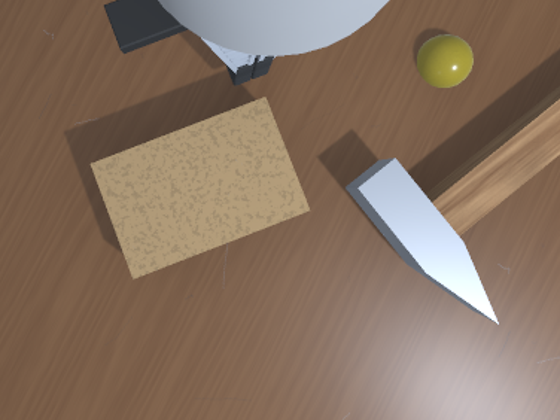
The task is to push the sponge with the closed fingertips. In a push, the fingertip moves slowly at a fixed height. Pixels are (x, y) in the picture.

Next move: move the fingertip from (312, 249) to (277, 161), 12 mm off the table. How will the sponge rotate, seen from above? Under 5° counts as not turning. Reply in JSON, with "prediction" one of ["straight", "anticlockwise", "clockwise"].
{"prediction": "anticlockwise"}
